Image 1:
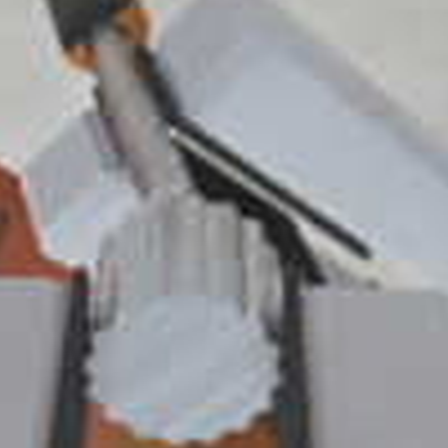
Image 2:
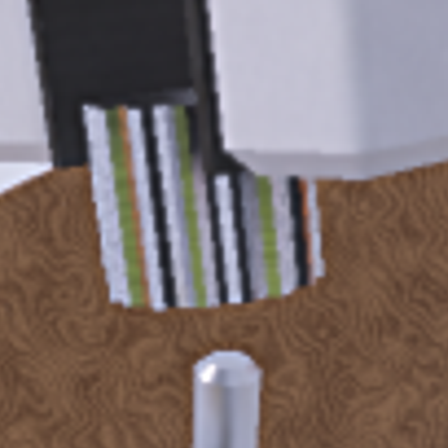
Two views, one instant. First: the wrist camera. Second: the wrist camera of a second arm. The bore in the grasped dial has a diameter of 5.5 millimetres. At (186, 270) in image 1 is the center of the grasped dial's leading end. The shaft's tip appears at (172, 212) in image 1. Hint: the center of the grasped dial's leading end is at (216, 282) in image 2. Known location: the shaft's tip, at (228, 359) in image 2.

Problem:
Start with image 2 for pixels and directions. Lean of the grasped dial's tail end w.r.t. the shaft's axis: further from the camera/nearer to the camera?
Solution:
further
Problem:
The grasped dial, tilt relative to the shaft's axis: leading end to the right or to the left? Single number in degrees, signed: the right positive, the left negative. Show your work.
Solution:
Leading end at (216, 282)
10 mm back along its center line: (200, 146)
If it were straight, that would be at (221, 151)
The difference has a component of 21.5 px to the left
At about 14.14 px/mm, that's 21.5 / 14.14 = 1.5 mm
Its tail end leans asin(1.5 / 10) = 9° that way, so its leading end points to the right
So: 9
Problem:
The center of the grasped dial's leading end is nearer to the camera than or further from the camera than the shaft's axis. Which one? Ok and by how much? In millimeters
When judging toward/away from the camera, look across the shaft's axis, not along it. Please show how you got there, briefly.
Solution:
Image 2: leading end at (216, 282), shaft at (228, 359)
Image 1: leading end at (186, 270), shaft at (172, 212)
Let g be the gap along the axis, d the offset away from image 2's camera, and s the offset to the right in image 2
s ≈ -1.2 mm
In image 2 it looks 5.7 mm out along the axis: 0.9 g + 0.44 d = 5.7
In image 1 it looks 5.2 mm out along the axis: 0.62 g - 0.69 d - 0.38 s = 5.2
Solving: g = 6.7 mm, d = -0.8 mm
So: 0.8 mm nearer
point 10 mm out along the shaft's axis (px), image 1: (197, 279)
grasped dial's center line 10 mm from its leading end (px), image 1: (184, 343)
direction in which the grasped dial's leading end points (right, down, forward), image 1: [-0.06, -0.58, 0.82]
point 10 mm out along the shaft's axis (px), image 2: (234, 238)
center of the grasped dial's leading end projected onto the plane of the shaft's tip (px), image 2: (212, 364)
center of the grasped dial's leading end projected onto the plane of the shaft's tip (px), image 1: (170, 225)
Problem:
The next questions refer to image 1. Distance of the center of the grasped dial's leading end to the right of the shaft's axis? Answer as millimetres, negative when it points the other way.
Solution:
-0.6
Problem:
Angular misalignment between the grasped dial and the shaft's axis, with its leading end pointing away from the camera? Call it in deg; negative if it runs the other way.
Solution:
6
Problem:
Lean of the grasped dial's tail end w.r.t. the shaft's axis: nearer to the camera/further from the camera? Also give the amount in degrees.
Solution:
6 deg nearer
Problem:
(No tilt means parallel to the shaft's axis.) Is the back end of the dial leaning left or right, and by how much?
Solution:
Left, 13°
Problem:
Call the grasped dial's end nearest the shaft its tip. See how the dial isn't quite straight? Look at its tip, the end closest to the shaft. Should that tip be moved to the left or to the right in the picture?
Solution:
Left
